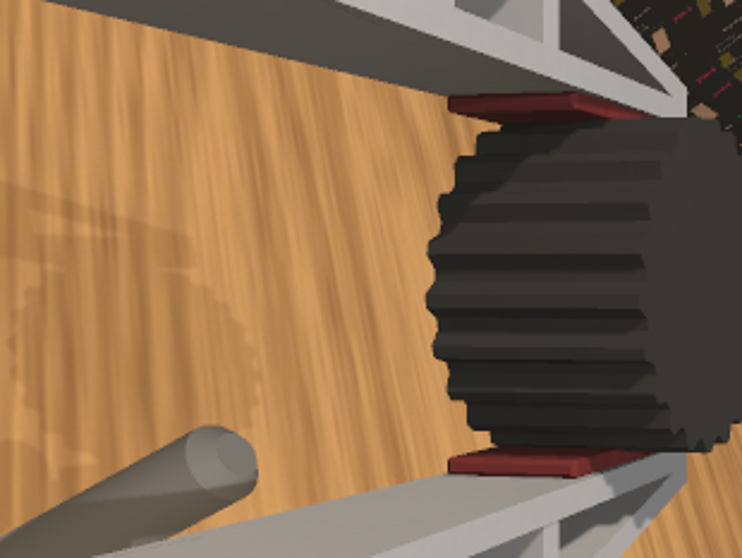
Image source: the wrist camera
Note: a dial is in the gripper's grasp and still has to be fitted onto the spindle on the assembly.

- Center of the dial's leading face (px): (525, 284)
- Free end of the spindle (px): (237, 454)
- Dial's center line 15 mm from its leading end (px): (690, 284)
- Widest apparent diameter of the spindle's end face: 48 px
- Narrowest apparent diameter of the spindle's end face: 34 px
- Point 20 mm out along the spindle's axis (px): (410, 359)
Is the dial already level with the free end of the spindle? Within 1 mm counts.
No
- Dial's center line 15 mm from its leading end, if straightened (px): (672, 204)
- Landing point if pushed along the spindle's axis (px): (204, 460)
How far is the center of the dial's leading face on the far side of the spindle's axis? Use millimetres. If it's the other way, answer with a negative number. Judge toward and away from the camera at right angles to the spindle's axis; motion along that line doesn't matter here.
-3.6
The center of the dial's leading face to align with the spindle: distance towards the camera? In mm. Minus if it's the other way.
-3.6
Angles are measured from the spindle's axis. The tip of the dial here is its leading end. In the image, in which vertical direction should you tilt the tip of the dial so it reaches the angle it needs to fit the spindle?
Down
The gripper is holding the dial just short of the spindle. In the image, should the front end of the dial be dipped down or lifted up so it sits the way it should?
down
